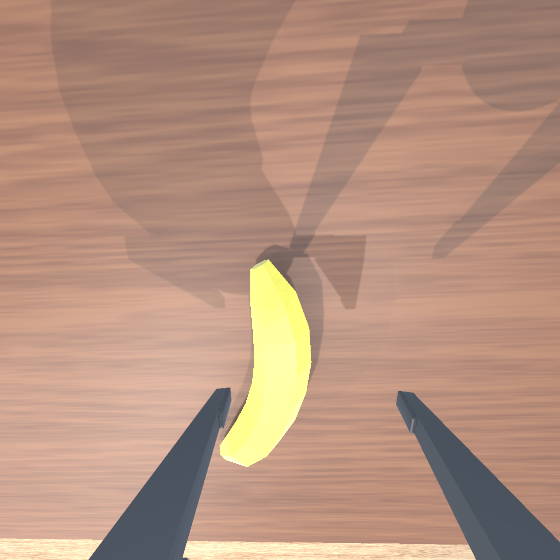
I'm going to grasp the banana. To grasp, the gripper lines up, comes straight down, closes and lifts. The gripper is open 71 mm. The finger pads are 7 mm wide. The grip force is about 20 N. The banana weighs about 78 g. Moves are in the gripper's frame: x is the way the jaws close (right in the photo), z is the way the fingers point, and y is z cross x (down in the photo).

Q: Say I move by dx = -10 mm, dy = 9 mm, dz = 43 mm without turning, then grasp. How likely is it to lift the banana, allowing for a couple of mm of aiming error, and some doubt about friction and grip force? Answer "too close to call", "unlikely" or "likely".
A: too close to call

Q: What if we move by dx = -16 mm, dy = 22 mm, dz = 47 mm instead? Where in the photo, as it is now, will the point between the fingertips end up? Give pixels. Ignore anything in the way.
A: (280, 369)

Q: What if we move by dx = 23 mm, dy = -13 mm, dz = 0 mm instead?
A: (370, 371)

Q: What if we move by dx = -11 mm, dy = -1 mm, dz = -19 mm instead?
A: (286, 431)

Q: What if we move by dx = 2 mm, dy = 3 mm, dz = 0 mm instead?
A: (317, 401)
